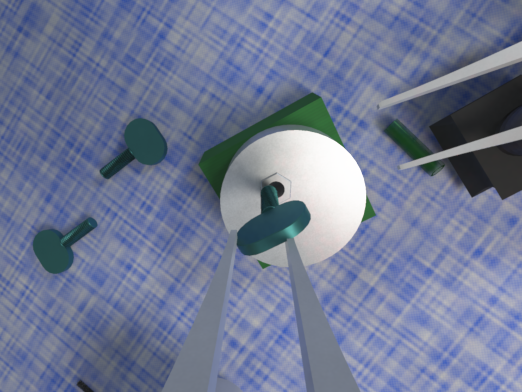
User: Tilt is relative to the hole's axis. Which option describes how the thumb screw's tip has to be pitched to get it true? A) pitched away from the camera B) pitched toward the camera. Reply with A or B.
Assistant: A
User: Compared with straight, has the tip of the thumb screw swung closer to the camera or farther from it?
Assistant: closer
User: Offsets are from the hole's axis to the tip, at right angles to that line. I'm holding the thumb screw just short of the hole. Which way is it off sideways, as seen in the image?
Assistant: Left.
